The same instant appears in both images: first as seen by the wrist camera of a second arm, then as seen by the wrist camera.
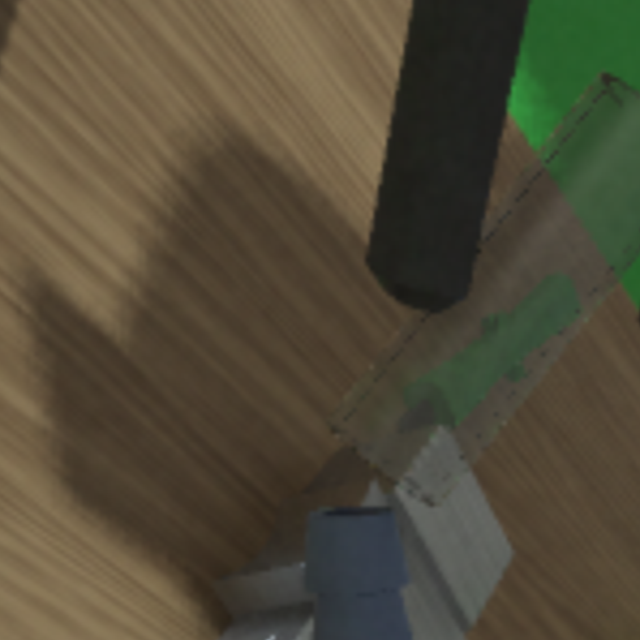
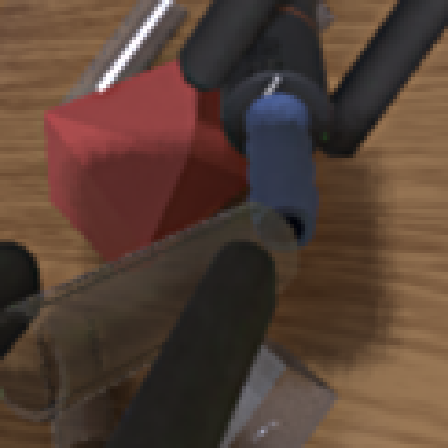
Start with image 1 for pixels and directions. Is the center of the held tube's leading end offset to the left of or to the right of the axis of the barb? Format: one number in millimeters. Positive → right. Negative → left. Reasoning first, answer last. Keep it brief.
Leading end at (382, 466), barb at (350, 511)
Gap along the axis ≈ 3.9 mm
Pushed straight on, it lands at (386, 509)
Its miss has a component of 35.8 px right
Scale that way ≈ 11.45 px/mm
Offset = 35.8 / 11.45 = 3.1 mm
So: 3.1

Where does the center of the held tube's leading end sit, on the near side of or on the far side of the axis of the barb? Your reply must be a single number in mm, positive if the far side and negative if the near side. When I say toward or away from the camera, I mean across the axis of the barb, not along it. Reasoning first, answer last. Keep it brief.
Image 1: leading end at (382, 466), barb at (350, 511)
Image 2: leading end at (262, 247), barb at (286, 229)
Let g be the gap along the axis, d the offset away from image 1's camera, and s the offset to the right in image 1
s ≈ 3.1 mm
In image 1 it looks 4.0 mm out along the axis: 0.99 g + 0.13 d = 4.0
In image 2 it looks 2.0 mm out along the axis: 0.58 g + 0.77 d - 0.25 s = 2.0
Solving: g = 4.0 mm, d = 0.6 mm
So: 0.6

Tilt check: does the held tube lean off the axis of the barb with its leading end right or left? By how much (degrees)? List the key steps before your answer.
Leading end at (382, 466)
30 mm back along its center line: (589, 203)
If it were straight, that would be at (351, 108)
The difference has a component of 231.4 px right
At about 11.72 px/mm, that's 231.4 / 11.72 = 19.7 mm
Its tail end leans asin(19.7 / 30) = 41° that way, so its leading end points left
So: 41 degrees left
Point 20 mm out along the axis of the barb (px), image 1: (328, 280)
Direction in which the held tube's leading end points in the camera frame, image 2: [0.45, -0.24, 0.86]
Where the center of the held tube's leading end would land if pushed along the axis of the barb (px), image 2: (261, 229)

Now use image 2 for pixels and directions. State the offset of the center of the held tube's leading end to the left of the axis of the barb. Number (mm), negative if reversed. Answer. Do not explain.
3.2

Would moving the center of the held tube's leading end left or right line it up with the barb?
Right

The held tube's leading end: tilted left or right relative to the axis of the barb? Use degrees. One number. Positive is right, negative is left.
38

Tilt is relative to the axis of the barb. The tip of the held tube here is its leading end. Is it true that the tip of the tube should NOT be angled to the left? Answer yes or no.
no
